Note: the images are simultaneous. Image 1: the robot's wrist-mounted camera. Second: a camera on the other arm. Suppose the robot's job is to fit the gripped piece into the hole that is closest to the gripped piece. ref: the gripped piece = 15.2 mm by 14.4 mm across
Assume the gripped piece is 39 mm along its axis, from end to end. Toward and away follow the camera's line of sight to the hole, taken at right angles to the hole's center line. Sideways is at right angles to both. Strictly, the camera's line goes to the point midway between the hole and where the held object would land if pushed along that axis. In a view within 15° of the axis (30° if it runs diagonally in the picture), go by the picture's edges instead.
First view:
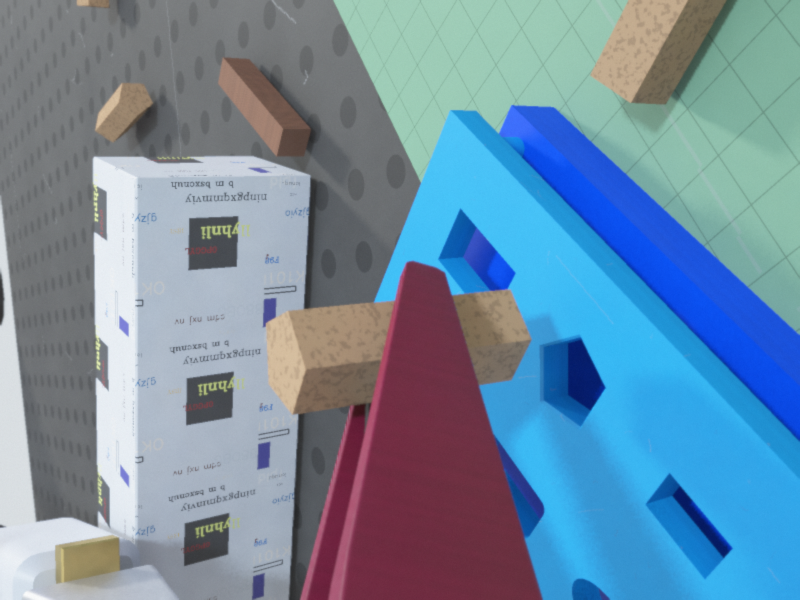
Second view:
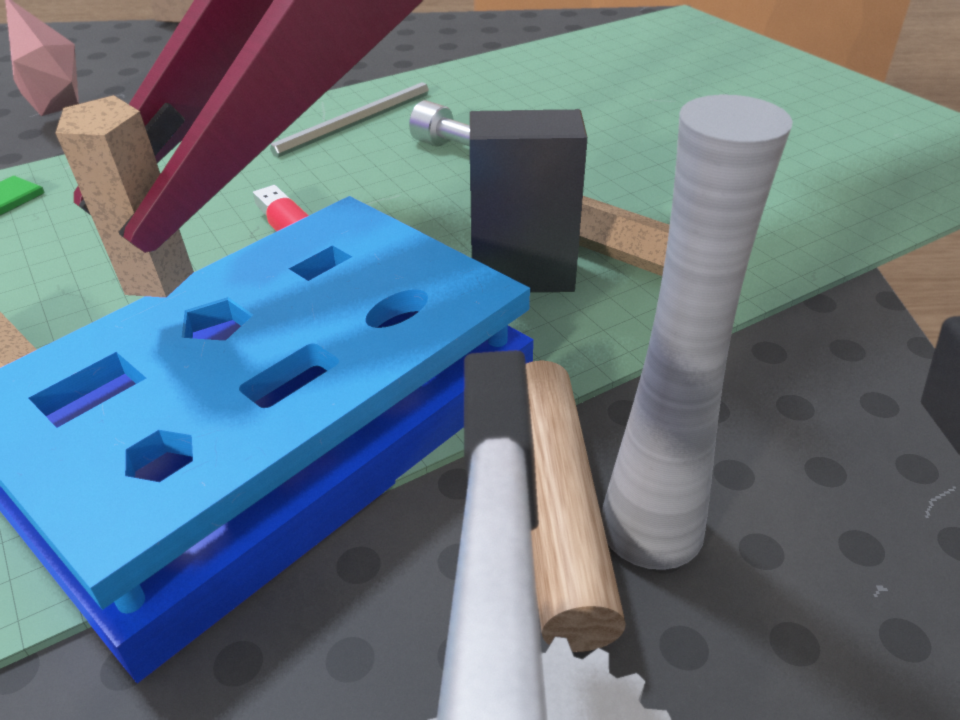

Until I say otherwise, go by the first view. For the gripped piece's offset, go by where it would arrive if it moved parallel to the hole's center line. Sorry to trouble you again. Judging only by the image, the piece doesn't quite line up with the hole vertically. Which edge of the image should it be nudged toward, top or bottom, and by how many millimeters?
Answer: Bottom, 9.7 mm
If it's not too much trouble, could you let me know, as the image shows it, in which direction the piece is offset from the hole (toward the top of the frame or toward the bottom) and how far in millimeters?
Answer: Toward the top of the frame, 9.7 mm
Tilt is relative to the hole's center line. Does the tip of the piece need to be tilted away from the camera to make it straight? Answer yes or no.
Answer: yes
